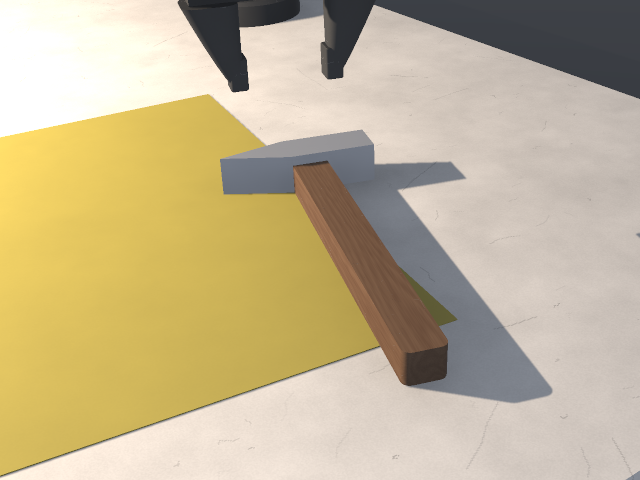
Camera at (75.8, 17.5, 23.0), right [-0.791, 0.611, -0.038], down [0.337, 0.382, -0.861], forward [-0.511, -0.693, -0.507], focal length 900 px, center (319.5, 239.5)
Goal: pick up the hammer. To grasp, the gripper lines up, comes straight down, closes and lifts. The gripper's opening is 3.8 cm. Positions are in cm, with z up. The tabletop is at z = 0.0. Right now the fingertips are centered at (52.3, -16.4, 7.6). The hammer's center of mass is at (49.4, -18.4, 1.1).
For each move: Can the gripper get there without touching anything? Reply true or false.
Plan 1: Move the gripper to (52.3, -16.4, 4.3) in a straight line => true
